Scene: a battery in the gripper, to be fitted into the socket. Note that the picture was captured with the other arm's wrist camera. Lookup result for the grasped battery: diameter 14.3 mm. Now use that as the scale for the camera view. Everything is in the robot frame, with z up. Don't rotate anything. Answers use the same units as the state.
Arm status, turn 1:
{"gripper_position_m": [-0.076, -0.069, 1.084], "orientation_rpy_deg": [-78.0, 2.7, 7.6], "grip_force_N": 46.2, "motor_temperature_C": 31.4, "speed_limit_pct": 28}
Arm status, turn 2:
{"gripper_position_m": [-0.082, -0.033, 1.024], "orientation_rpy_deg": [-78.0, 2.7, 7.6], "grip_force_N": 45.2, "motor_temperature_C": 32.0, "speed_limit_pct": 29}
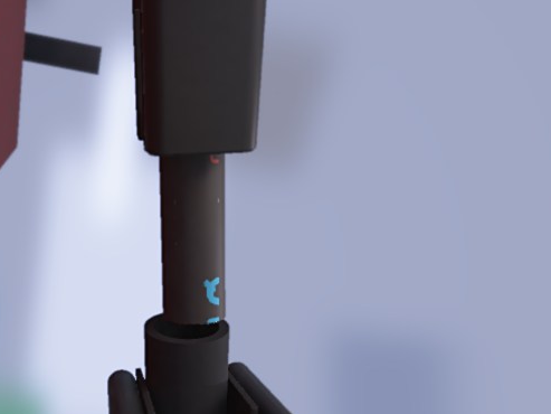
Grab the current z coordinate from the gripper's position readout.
1.024 m
